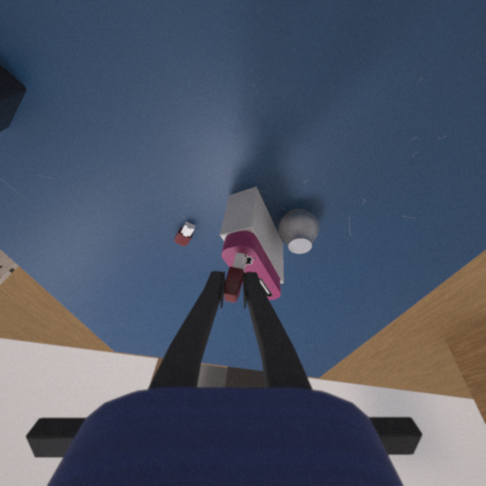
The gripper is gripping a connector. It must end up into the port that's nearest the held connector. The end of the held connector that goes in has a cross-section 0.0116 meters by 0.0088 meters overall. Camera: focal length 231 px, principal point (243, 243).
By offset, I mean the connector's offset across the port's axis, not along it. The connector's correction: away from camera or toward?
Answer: Away from the camera.
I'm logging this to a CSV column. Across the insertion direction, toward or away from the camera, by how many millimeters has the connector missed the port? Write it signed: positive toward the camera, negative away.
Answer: 6.8
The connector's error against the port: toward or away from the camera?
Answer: Toward
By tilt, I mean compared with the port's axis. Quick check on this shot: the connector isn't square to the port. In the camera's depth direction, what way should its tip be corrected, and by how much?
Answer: Away from the camera, 5.2°
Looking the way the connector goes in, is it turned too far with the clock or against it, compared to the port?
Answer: With it
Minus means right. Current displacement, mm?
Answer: 4.5 mm
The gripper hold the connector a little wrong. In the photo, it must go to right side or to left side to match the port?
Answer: Right side
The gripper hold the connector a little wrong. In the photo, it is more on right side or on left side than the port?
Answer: Left side
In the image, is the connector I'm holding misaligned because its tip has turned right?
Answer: Yes
